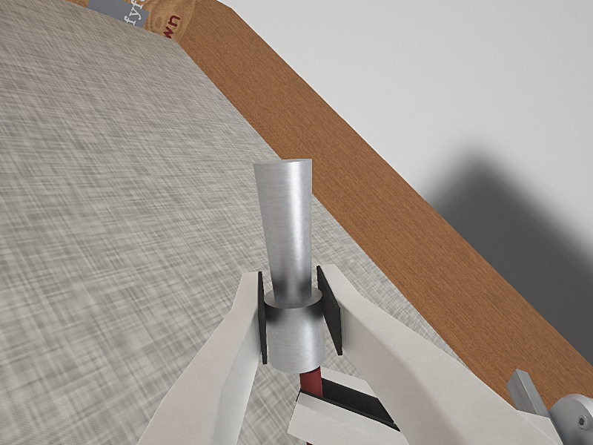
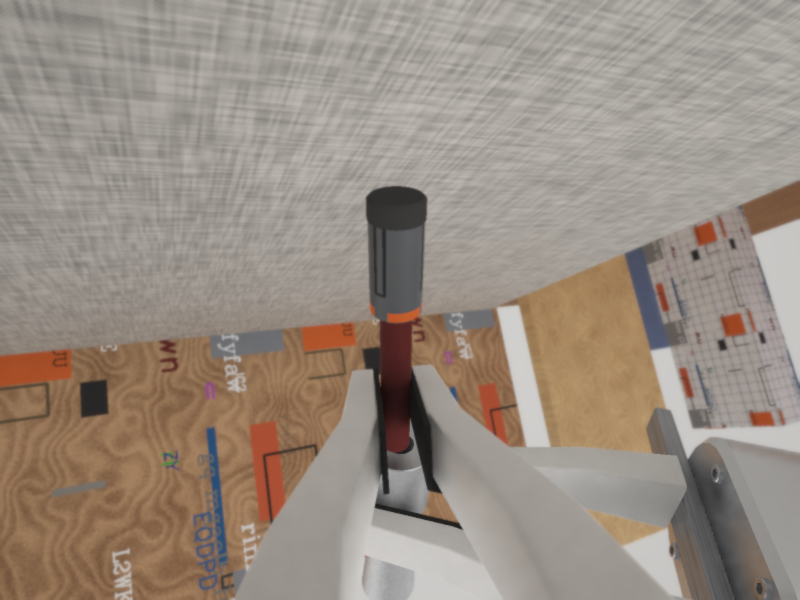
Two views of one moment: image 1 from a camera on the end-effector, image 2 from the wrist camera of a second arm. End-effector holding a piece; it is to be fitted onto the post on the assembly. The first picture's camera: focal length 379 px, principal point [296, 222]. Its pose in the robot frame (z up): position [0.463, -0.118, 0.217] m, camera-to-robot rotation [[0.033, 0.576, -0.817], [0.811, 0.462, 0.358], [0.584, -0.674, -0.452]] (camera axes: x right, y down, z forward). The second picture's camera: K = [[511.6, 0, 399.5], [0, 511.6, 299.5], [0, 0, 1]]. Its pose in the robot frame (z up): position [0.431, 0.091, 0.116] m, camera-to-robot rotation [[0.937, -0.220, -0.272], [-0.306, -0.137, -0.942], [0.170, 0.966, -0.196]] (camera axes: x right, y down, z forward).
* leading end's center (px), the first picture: [297, 357]
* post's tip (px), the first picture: [309, 366]
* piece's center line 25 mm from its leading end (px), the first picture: [292, 289]
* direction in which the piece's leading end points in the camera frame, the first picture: [0.07, 0.97, 0.22]
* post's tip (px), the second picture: [395, 441]
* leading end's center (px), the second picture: [400, 443]
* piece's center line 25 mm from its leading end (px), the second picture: [394, 501]
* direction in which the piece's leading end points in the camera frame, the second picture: [0.06, -0.85, -0.52]
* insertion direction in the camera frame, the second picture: [0.01, -0.85, -0.53]
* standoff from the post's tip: 4.7 mm
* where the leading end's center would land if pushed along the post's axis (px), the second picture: [400, 431]
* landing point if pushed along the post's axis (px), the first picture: [298, 368]

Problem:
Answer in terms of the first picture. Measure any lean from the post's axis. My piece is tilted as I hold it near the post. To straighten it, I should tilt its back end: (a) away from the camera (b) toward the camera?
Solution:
b

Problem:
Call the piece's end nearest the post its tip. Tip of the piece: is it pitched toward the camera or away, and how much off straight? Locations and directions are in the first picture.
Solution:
Toward, 2.9°

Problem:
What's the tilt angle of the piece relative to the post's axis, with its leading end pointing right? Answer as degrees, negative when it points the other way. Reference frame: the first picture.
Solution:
-1.3

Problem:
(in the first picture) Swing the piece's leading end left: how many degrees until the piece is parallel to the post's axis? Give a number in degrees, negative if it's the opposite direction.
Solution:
-1.3

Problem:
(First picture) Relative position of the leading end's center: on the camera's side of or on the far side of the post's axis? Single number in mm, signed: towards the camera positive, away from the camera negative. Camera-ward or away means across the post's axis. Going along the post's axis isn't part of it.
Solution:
0.7

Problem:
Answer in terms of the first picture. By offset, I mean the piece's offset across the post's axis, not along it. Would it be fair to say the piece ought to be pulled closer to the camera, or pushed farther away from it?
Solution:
pushed

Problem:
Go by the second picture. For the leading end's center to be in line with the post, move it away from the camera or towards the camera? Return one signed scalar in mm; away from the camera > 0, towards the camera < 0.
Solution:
-3.6

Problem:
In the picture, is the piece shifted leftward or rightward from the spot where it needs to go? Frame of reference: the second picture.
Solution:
It's shifted rightward.

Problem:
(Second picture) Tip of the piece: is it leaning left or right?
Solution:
Right.

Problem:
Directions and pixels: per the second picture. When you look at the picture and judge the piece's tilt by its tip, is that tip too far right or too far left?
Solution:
The tip is too far right.
